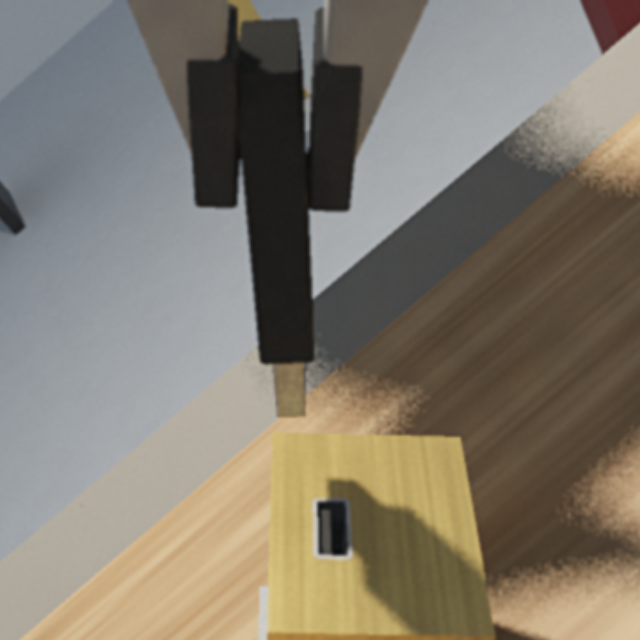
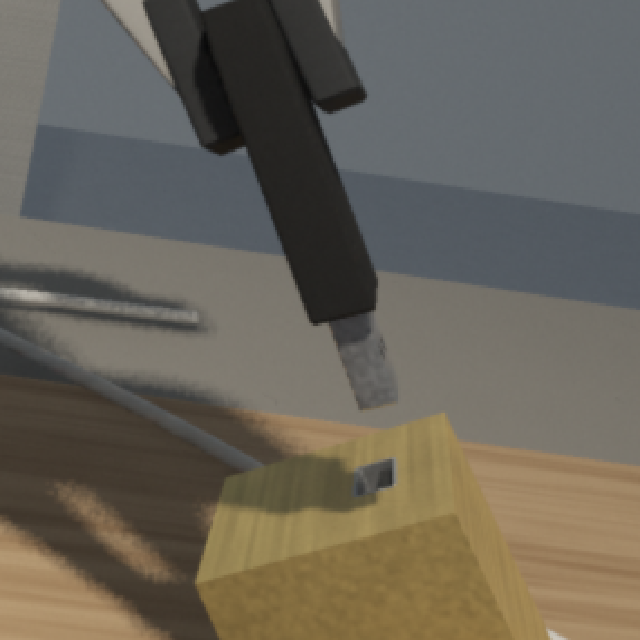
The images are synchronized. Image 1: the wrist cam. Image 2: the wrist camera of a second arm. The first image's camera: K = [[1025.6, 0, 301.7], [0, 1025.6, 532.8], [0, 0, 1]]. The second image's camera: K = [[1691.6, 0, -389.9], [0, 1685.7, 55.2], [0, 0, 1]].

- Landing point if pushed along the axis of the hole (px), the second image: x=428, y=499
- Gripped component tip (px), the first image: x=291, y=394
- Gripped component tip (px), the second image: x=379, y=395
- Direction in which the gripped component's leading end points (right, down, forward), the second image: [0.32, 0.95, -0.08]

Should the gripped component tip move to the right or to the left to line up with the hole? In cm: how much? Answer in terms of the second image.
Left, 0.48 cm

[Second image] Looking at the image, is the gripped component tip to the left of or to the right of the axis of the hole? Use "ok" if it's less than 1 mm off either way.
Right
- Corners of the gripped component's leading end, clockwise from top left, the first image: x=277, y=371, x=305, y=370, x=306, y=418, x=276, y=419
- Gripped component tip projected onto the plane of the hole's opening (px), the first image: x=289, y=461
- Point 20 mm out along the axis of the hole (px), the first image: x=340, y=427
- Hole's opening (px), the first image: x=332, y=527
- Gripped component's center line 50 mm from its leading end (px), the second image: x=241, y=20

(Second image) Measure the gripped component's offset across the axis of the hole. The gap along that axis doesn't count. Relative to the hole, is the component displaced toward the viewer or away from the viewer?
Toward the viewer
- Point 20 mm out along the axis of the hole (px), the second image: x=310, y=339

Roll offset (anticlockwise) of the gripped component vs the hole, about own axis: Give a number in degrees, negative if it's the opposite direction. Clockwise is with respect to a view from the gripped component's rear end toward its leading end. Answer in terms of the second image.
0
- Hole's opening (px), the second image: x=374, y=477
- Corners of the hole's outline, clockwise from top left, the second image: x=358, y=468, x=392, y=458, x=392, y=486, x=356, y=496
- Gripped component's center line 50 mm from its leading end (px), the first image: x=270, y=68
